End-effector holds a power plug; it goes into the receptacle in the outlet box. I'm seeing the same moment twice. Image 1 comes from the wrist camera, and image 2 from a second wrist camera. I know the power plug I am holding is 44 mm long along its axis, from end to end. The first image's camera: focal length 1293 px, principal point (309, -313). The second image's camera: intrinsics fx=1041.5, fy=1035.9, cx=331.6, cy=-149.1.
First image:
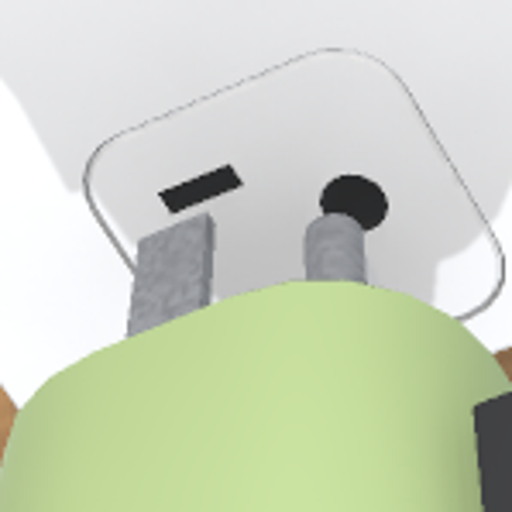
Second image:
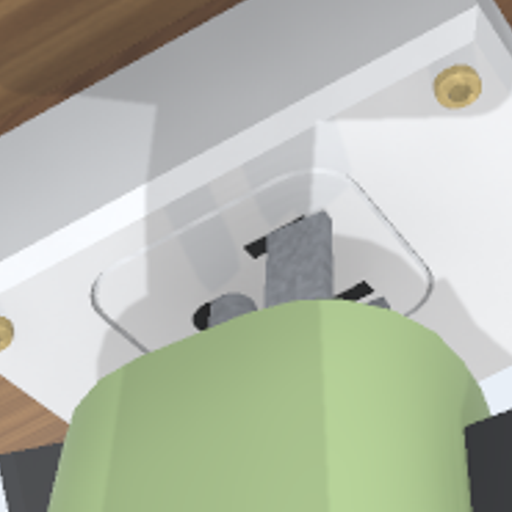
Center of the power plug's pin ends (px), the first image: (270, 256)
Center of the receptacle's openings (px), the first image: (291, 228)
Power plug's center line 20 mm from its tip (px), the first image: (266, 491)
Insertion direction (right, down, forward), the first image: [0.13, -0.28, 0.95]
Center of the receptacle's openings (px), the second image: (268, 292)
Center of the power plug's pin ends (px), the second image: (284, 285)
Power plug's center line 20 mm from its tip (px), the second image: (278, 471)
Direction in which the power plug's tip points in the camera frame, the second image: [-0.02, -0.39, 0.92]
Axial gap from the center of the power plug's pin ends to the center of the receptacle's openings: 1.1 mm
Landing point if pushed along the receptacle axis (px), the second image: (283, 276)
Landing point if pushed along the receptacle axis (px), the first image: (272, 247)

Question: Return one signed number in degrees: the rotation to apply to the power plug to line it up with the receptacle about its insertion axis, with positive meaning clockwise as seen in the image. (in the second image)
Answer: -2

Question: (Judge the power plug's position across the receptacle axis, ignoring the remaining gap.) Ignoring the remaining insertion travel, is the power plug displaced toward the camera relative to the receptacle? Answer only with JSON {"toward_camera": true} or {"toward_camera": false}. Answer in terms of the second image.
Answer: {"toward_camera": true}

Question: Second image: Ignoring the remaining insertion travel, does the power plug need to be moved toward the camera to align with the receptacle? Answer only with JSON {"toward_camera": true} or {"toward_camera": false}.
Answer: {"toward_camera": false}

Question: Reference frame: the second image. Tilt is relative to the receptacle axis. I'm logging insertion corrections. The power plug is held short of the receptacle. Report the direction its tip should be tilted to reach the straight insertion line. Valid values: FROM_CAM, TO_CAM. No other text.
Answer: TO_CAM

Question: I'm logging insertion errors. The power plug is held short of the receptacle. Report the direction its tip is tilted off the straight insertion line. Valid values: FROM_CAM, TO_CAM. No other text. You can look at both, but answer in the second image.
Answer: FROM_CAM

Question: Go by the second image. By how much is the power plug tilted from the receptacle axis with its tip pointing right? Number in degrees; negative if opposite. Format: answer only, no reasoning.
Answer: +8

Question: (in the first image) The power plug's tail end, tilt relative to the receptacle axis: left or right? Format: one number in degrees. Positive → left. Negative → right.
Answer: -9

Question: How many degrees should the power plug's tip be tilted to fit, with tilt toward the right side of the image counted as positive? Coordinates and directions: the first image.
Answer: 9°
